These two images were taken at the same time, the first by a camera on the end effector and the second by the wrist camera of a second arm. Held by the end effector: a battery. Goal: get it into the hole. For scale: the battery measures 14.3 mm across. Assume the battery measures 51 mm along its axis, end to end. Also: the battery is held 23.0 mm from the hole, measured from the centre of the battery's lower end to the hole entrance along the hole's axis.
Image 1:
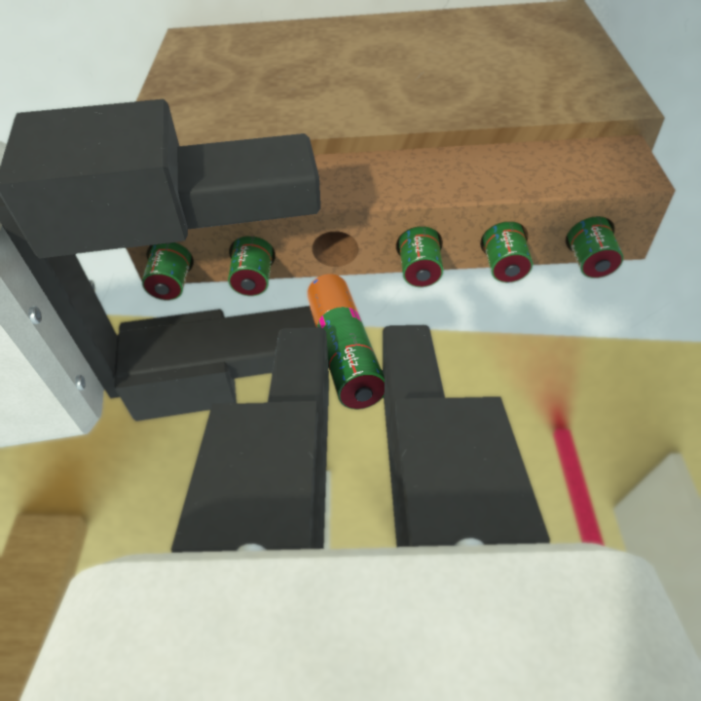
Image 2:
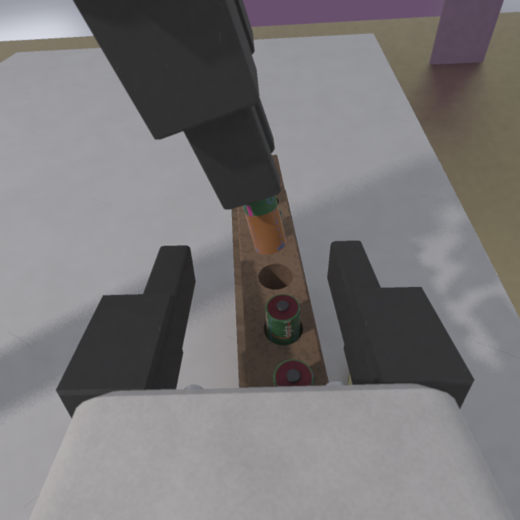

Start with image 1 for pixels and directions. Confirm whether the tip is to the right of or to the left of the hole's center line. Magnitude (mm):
3 mm left
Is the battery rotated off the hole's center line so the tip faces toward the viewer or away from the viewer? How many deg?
10° away
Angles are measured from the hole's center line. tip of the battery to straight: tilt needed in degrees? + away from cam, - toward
-10°
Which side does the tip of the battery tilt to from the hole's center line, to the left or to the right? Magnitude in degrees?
12° left
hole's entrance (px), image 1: (335, 249)
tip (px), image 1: (327, 291)
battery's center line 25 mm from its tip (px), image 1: (343, 336)
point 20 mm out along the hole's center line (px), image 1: (335, 287)
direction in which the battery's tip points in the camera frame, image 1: [-0.23, -0.64, 0.74]
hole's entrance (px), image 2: (275, 276)
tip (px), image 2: (271, 246)
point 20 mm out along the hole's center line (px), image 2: (274, 247)
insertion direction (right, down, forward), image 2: [0.07, 0.70, 0.71]
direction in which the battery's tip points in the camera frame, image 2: [0.24, 0.82, 0.52]
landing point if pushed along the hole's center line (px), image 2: (272, 280)
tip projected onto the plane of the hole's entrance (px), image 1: (328, 246)
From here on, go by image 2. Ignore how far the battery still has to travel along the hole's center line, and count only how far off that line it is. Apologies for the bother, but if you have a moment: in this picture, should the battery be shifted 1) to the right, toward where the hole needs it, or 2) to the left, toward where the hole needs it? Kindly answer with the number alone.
1
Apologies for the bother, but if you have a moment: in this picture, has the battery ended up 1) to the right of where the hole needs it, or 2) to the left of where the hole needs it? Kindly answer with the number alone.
2
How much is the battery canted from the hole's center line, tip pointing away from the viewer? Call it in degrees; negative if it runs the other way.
-13
